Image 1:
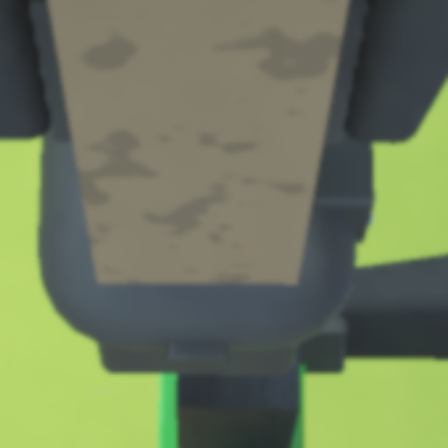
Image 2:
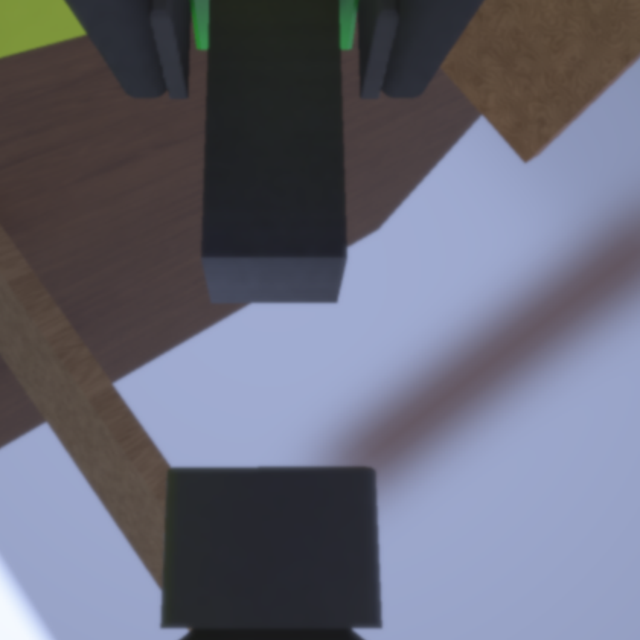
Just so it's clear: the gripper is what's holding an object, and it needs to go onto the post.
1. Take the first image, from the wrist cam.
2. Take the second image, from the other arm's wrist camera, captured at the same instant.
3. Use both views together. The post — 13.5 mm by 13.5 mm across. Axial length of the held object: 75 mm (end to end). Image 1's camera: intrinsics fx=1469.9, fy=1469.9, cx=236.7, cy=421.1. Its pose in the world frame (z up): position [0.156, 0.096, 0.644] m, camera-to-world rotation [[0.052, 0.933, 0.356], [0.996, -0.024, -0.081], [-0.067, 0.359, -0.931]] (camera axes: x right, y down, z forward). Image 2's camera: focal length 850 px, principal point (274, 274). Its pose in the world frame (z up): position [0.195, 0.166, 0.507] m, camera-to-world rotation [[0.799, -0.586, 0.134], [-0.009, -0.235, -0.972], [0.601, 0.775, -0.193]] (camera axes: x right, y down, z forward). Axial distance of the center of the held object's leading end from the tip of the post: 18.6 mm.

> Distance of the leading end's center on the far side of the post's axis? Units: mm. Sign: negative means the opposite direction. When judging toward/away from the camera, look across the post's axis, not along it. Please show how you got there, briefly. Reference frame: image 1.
Image 1: leading end at (197, 284), post at (238, 349)
Image 2: leading end at (272, 478), post at (274, 282)
Let g be the gap along the axis, d the offset away from image 1's camera, and s the offset to the right in image 1
s ≈ -4.5 mm
In image 1 it looks 5.9 mm out along the axis: 0.32 g + 0.95 d + 0.04 s = 5.9
In image 2 it looks 19.1 mm out along the axis: 0.94 g - 0.01 d - 0.33 s = 19.1
Solving: g = 18.7 mm, d = 0.1 mm
So: 0.1
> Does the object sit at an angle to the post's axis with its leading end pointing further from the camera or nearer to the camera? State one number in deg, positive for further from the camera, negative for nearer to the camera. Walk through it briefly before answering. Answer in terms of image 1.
Leading end at (197, 284)
30 mm back along its center line: (198, 143)
If it were straight, that would be at (198, 143)
The difference has a component of 0.0 px further from the camera
At about 11.77 px/mm, that's 0.0 / 11.77 = 0.0 mm
Its back end leans asin(0.0 / 30) = 0° that way
So: 0
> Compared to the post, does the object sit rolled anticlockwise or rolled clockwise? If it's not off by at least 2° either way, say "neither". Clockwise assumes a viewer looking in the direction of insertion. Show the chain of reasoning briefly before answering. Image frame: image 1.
Across its leading end, its midline runs from (101, 284) to (292, 285)
Matched to the post, that would run from (101, 283) to (292, 286)
So it's rolled about 1° anticlockwise
So: neither
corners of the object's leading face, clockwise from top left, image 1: (103, 196), (291, 197), (294, 376), (99, 375)
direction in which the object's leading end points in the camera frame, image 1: [-0.03, 0.27, 0.96]
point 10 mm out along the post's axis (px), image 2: (274, 380)
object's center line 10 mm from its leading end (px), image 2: (272, 588)
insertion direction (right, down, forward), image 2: [0.00, -0.94, 0.34]
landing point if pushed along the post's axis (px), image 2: (272, 296)
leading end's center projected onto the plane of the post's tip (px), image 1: (197, 346)
